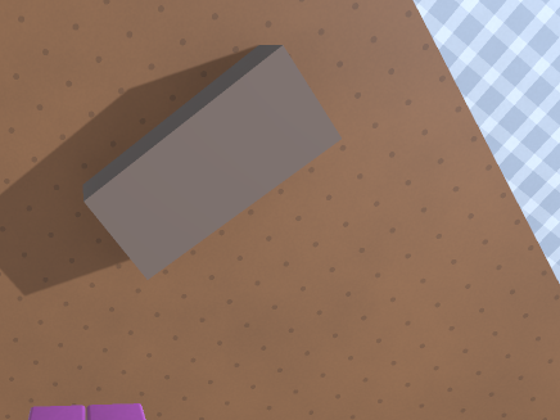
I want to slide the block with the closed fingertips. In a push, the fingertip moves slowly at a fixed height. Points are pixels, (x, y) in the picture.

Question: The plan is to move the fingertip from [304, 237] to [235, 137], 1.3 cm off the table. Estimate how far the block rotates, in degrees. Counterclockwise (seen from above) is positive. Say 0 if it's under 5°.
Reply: 40
